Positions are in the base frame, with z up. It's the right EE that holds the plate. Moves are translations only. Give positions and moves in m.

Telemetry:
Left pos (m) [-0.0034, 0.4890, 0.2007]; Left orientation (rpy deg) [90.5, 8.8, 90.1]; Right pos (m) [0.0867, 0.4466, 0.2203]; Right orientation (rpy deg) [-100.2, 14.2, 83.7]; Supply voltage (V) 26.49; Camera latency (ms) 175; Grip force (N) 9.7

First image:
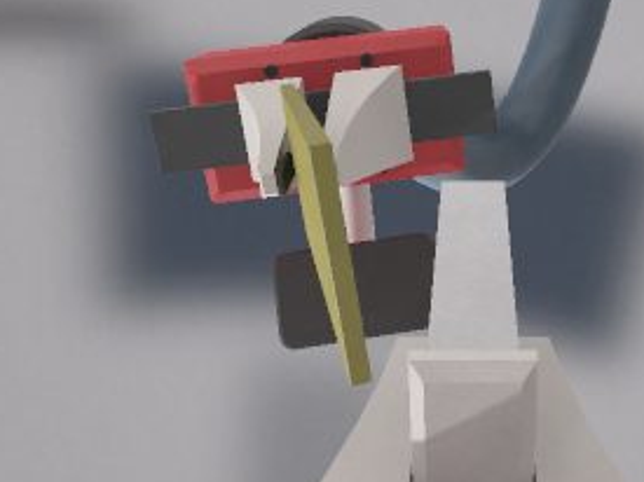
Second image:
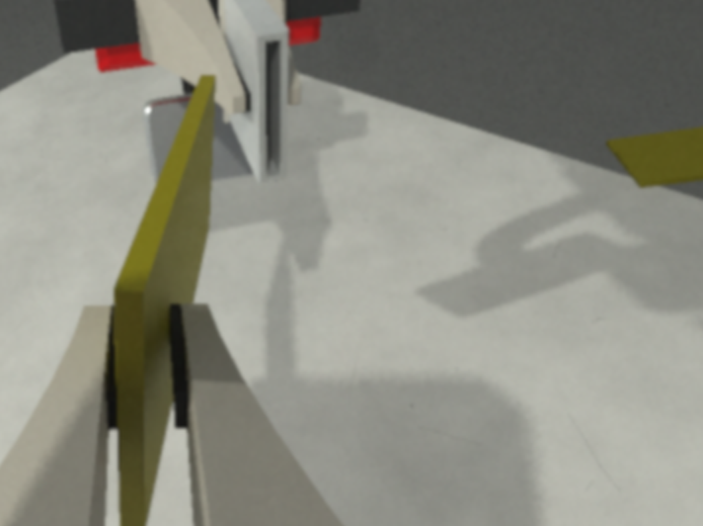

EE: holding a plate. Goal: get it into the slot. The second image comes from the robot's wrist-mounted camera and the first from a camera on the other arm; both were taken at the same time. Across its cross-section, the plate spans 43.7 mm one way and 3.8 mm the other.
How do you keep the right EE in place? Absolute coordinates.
[0.0867, 0.4466, 0.2203]
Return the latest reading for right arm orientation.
[-100.2, 14.2, 83.7]
